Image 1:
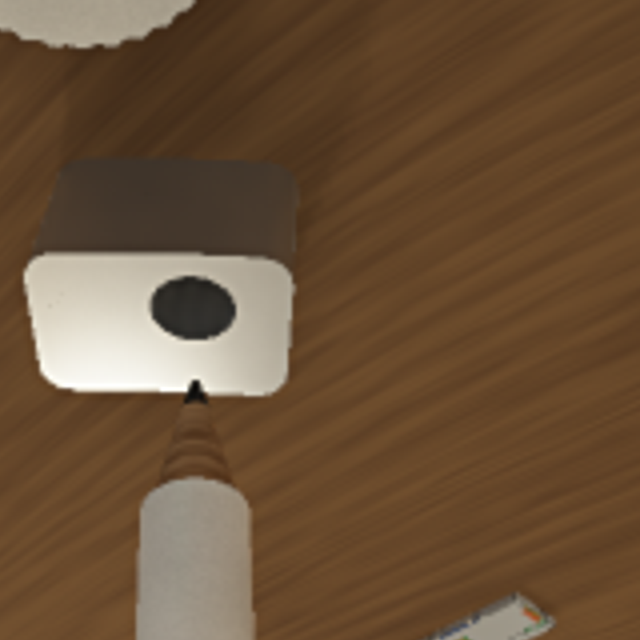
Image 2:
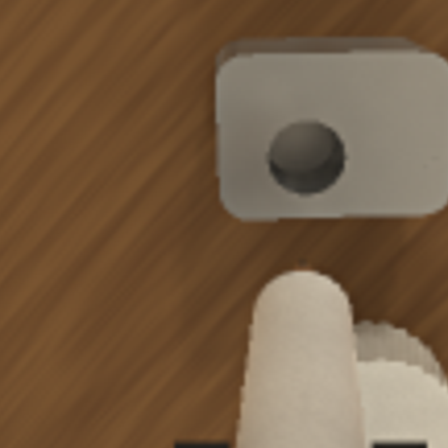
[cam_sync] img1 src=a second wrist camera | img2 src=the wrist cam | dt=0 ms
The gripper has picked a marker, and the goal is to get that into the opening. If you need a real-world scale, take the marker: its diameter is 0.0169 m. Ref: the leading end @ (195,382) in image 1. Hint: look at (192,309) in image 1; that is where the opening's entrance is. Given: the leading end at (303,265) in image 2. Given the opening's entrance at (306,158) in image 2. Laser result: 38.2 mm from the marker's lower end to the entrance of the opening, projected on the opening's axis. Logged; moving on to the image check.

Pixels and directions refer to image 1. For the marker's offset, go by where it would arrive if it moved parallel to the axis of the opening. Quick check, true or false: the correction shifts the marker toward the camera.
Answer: False
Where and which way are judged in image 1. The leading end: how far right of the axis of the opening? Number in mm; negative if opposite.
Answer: 2.4
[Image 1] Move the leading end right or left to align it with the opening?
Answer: left
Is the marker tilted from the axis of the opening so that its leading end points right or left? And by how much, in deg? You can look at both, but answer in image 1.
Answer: left, 4.8°
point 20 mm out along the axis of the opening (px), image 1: (183,371)
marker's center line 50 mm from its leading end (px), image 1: (194,619)
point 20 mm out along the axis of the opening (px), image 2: (314,176)
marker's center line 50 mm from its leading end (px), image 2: (302,360)
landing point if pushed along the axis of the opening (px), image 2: (289,217)
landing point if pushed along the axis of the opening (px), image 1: (212,256)
